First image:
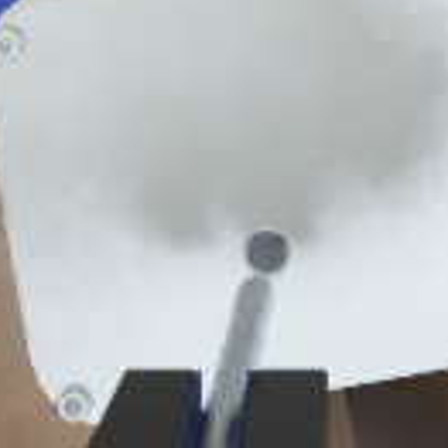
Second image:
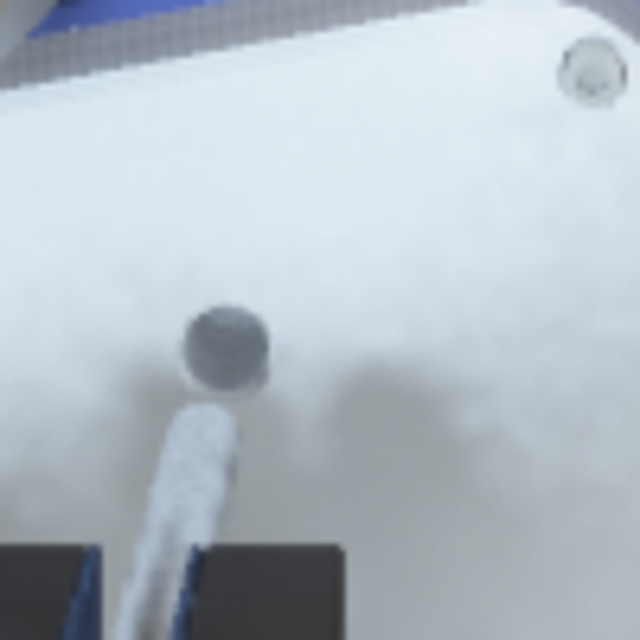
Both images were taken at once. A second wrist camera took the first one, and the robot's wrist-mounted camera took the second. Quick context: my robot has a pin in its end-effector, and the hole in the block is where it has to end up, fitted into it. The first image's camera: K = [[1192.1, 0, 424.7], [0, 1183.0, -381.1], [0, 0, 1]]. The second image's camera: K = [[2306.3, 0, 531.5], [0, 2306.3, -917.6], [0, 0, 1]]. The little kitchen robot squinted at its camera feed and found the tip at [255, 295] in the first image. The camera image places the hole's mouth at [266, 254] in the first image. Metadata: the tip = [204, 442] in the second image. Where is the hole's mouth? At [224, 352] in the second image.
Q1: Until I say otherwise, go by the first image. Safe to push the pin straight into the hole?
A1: Yes. It's lined up and straight, so guide it straight in.
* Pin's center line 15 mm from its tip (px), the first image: [236, 371]
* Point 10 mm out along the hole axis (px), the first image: [256, 297]
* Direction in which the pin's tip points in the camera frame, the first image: [0.00, 0.00, 1.00]
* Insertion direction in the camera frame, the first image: [0.00, 0.00, 1.00]
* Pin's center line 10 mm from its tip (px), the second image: [180, 540]
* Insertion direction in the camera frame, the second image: [0.00, 0.00, 1.00]
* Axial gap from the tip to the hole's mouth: 10.0 mm
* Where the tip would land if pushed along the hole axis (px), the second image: [224, 356]
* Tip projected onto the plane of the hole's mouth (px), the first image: [266, 252]
